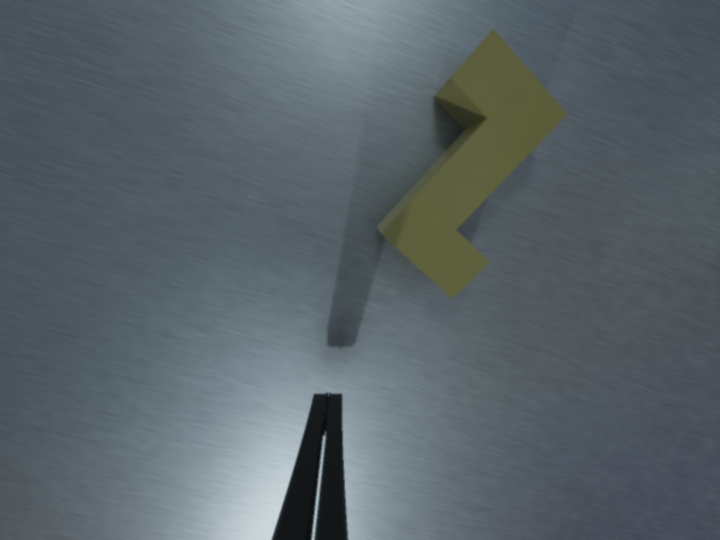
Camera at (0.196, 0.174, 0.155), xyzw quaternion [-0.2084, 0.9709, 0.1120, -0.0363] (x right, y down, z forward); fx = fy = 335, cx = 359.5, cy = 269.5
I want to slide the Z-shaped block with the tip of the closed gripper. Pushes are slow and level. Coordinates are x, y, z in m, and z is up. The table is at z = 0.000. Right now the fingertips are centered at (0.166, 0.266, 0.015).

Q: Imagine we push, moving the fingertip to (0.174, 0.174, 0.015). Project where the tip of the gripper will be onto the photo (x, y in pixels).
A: (397, 213)

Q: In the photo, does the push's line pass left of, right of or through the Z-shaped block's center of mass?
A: Left of it

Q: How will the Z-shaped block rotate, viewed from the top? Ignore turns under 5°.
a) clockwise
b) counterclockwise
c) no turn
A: a

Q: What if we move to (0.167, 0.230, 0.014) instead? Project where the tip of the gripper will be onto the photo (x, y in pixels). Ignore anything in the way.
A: (357, 333)
